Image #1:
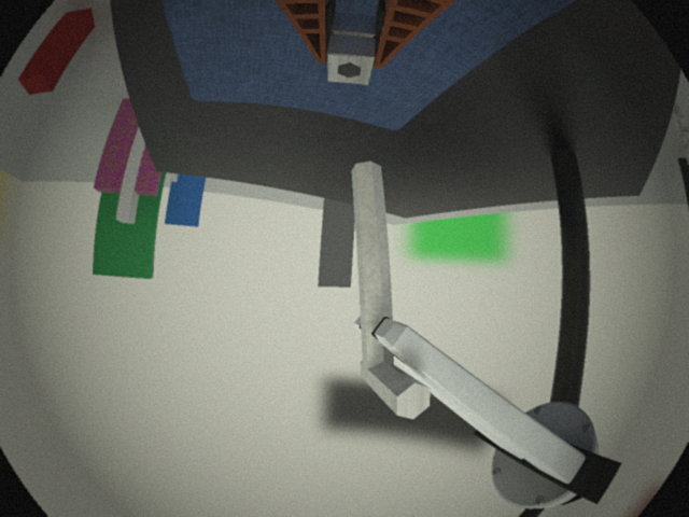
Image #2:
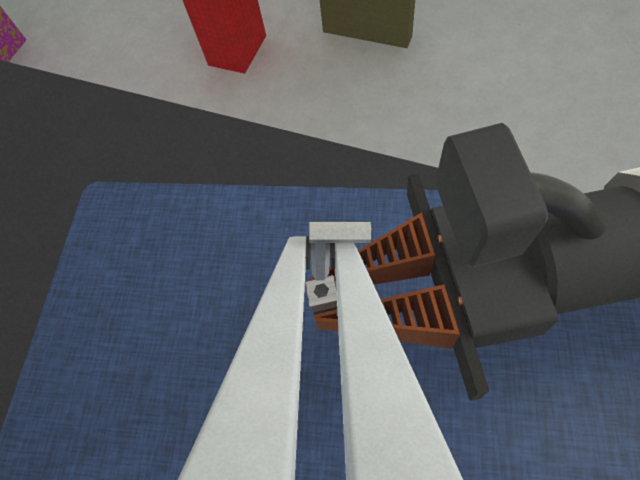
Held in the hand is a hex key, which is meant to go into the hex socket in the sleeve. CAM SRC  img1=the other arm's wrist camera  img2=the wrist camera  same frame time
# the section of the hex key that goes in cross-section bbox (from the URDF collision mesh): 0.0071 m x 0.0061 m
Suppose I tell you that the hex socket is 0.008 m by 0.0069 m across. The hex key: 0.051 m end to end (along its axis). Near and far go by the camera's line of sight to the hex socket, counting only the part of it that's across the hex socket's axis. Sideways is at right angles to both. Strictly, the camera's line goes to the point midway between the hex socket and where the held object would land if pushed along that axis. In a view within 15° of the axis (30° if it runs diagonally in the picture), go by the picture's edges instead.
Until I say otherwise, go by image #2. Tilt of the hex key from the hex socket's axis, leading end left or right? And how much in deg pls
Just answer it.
left, 7°
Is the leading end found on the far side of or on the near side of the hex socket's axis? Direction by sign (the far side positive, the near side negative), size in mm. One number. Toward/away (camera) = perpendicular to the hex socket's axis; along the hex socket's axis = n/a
-7.3
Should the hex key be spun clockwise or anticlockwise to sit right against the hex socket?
anticlockwise
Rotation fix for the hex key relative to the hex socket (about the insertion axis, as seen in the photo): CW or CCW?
CCW
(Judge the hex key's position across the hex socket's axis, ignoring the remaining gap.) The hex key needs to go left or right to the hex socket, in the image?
Left
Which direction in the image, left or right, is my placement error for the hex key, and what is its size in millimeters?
Right, 3.2 mm
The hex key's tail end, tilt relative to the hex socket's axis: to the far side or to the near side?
near side
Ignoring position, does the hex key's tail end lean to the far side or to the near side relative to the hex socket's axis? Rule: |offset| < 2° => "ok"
near side
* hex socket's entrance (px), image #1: x=349, y=70
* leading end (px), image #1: x=365, y=166
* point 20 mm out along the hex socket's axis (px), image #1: x=343, y=124
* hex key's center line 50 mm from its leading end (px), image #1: x=378, y=383
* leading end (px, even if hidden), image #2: x=320, y=273
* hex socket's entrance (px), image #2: x=321, y=290
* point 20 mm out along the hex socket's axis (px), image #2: x=312, y=275
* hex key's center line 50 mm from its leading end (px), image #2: x=320, y=229
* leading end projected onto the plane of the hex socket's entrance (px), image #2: x=333, y=299
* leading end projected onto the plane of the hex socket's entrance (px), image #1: x=372, y=62
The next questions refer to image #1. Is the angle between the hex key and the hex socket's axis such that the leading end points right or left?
left
